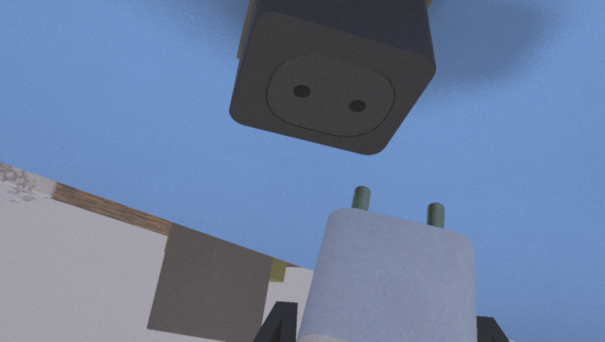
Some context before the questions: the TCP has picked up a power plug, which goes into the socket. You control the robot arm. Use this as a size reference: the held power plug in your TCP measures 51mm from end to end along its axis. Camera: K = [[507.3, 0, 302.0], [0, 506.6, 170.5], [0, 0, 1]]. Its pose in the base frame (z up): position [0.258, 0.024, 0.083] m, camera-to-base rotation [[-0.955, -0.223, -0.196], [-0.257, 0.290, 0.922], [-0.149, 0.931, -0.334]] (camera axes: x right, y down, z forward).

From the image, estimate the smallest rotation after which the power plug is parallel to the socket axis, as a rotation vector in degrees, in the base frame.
[-7, -11, -4]
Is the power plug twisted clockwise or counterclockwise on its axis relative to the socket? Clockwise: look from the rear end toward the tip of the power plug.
Counterclockwise
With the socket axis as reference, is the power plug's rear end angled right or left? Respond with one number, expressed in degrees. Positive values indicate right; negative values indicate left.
-8.3
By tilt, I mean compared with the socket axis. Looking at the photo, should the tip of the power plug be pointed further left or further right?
It should be pointed further left.
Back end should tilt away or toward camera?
away
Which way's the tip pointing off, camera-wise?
Away from the camera.
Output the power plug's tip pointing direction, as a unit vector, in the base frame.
[-0.20, 0.42, -0.88]
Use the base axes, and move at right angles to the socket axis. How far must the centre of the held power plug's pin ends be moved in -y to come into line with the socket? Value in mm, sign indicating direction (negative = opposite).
-11.7
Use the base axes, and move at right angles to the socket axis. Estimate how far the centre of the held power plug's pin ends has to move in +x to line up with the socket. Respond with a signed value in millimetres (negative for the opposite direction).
15.6
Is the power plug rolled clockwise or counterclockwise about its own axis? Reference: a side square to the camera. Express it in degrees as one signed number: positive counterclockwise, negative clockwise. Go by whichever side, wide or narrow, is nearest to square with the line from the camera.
-8.3
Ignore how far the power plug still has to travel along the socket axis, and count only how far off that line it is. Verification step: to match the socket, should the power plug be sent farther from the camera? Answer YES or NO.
YES
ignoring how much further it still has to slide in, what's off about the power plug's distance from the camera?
it's too close
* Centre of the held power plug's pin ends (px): (399, 198)
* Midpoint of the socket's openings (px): (329, 98)
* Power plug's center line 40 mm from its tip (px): (383, 337)
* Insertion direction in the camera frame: [0.06, -0.79, 0.61]
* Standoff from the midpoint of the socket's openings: 43.4 mm
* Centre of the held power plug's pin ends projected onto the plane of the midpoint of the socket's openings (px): (390, 84)
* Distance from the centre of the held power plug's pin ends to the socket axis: 20.0 mm
